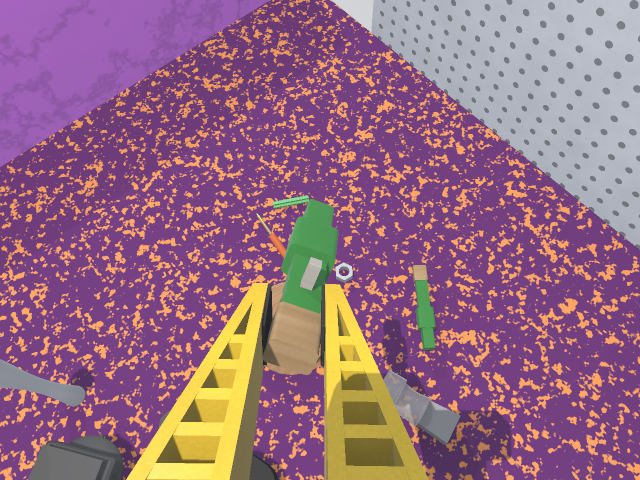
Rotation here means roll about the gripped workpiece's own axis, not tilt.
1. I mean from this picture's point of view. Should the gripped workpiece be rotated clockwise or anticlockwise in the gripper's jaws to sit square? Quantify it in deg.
anticlockwise, 19°
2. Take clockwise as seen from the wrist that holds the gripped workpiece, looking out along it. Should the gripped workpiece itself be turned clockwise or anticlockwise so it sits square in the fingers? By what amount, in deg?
anticlockwise, 19°
